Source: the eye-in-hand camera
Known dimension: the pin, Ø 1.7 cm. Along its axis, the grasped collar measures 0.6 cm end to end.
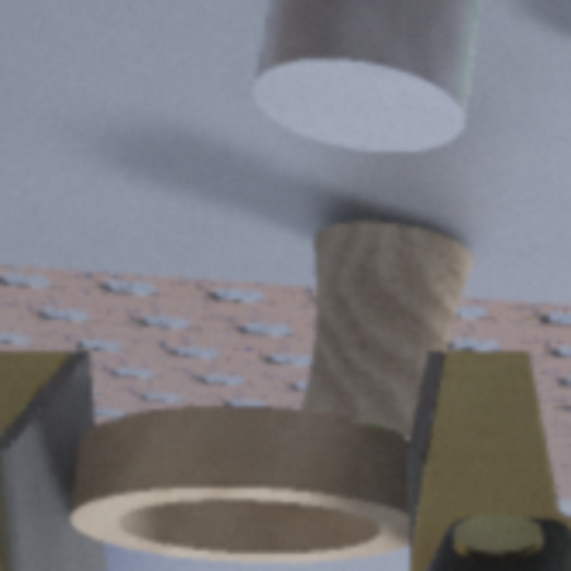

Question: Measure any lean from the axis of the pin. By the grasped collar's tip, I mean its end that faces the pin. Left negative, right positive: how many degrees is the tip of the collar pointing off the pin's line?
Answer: -6°
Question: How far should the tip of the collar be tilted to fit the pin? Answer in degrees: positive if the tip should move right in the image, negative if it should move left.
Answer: +6°
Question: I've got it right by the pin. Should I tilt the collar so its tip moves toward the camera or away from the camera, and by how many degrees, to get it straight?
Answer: Tip toward the camera, 3°
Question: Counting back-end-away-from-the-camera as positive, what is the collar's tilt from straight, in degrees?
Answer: -3 degrees
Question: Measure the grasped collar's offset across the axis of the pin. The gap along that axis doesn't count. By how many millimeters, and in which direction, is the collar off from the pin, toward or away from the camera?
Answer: 1.2 mm away from the camera
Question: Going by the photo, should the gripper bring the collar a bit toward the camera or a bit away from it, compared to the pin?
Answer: A bit toward the camera, 1.2 mm.
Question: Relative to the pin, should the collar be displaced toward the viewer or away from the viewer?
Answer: Toward the viewer
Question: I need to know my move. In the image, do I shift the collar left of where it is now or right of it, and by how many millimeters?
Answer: Right of it, 3.6 mm
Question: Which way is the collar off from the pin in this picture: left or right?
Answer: left
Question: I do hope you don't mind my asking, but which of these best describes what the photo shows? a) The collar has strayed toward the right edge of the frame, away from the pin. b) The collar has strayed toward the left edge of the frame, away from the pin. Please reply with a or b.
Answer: b
